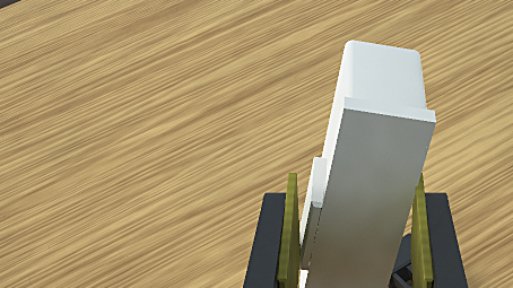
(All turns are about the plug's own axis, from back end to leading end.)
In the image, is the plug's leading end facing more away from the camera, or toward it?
Away

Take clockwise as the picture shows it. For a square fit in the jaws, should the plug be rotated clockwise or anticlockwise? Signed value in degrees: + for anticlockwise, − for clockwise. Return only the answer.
11
